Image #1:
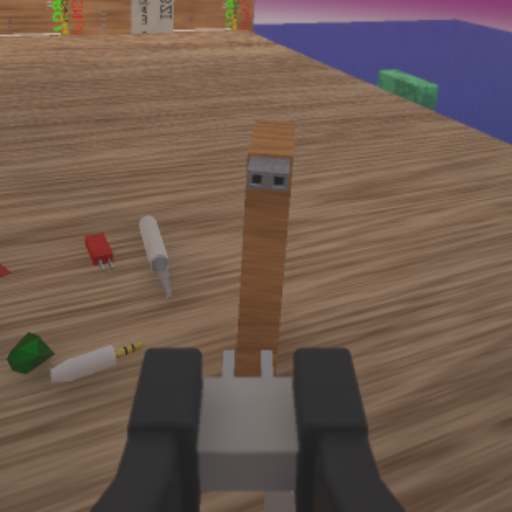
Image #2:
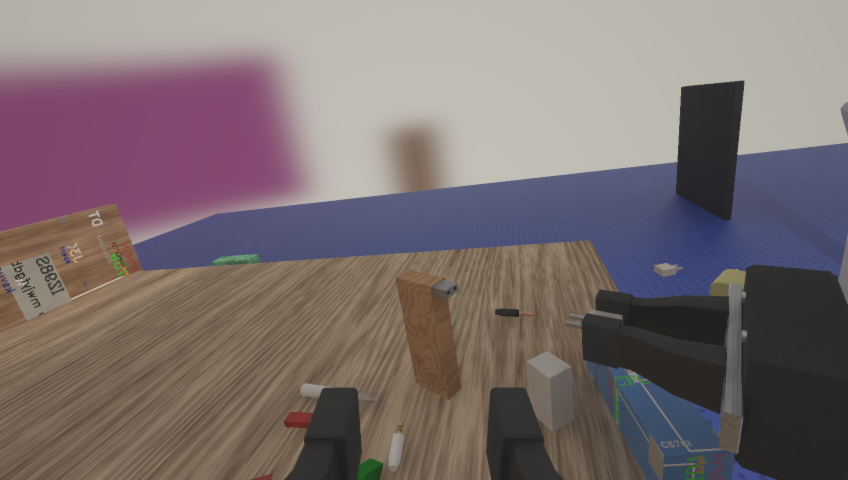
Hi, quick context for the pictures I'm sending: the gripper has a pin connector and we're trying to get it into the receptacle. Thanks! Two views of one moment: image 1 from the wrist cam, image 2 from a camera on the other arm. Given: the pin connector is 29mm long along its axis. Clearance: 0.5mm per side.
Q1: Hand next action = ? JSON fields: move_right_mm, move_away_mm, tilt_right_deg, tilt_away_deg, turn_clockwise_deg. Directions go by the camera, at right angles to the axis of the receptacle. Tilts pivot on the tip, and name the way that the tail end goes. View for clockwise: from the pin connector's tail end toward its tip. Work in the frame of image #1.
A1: {"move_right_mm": -1.0, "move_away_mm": -0.3, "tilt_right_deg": -5, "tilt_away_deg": 0, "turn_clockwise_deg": 3}
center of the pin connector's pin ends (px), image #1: [247, 354]
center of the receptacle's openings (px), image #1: [267, 181]
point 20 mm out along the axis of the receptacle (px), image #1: [263, 206]
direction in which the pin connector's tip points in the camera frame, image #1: [0.00, -0.32, 0.95]
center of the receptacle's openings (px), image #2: [452, 290]
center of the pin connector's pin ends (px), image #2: [567, 319]
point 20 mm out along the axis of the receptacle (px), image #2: [473, 296]
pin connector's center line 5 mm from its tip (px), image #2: [576, 321]
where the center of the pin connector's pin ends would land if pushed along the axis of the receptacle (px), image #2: [453, 290]
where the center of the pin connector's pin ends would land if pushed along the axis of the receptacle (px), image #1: [270, 182]
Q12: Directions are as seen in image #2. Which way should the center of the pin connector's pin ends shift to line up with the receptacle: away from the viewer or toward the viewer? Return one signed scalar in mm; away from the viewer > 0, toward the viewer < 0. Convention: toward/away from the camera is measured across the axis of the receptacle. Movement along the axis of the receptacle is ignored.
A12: -1.1
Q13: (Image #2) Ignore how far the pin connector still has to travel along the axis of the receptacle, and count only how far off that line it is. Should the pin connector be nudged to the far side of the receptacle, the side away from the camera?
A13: No
